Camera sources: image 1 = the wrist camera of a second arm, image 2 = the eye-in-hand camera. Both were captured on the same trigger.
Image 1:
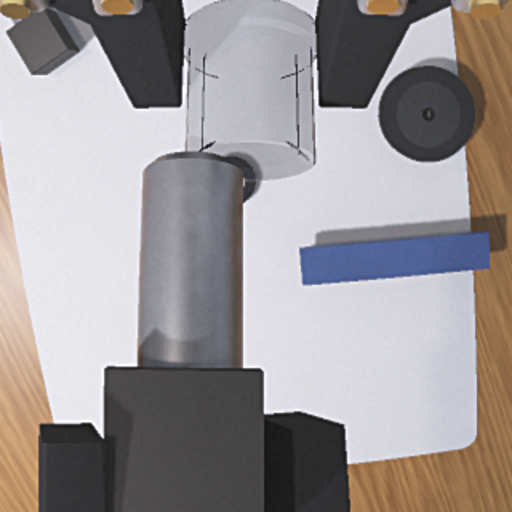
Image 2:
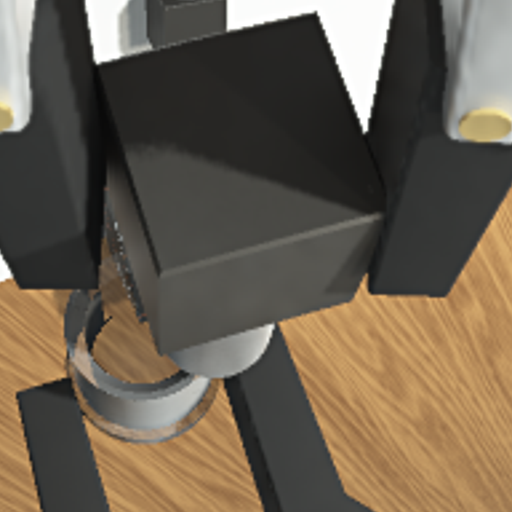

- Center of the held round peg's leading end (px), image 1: (193, 164)
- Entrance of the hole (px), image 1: (250, 162)
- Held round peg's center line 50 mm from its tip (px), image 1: (189, 437)
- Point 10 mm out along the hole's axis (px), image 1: (250, 212)
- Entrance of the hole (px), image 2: (142, 323)
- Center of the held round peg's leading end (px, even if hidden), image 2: (212, 323)
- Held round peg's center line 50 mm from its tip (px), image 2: (231, 201)
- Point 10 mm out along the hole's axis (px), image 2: (141, 304)
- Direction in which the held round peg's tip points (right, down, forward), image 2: [-0.07, 0.18, 0.98]
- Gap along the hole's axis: 1.5 mm
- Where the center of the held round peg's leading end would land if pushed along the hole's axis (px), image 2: (212, 326)
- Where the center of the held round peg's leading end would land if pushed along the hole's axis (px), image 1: (193, 156)
